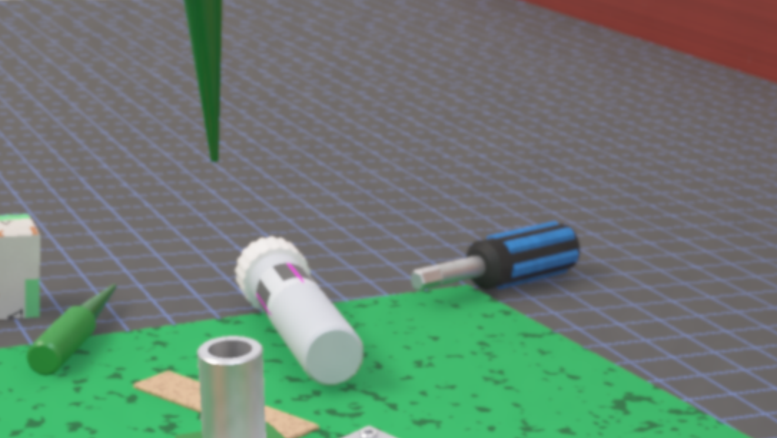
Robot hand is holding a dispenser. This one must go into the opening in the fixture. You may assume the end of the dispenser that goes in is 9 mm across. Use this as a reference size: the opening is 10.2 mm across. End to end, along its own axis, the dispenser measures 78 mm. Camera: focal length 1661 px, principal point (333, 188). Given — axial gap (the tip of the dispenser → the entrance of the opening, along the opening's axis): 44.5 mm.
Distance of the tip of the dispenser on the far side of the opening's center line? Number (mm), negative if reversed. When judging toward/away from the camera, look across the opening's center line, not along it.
1.0
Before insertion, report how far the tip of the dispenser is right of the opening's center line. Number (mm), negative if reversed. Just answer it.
-1.4
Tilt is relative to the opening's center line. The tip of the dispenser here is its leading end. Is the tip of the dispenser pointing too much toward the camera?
No
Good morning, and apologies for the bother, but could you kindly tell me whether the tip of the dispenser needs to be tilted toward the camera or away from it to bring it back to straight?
Toward
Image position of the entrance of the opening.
(230, 348)
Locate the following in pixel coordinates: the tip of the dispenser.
(214, 161)
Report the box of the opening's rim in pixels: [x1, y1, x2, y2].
[207, 339, 252, 358]
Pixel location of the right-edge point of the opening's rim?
(252, 347)
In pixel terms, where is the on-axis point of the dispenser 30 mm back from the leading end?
(205, 28)
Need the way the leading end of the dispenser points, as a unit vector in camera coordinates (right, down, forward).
[0.04, 0.93, 0.37]
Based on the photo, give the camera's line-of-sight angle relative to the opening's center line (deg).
66 degrees
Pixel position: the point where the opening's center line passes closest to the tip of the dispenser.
(221, 162)
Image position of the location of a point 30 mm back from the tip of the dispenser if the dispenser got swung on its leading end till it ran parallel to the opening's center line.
(208, 26)
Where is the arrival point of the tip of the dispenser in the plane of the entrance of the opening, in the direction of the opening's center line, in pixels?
(223, 347)
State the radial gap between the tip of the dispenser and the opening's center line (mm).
1.7 mm
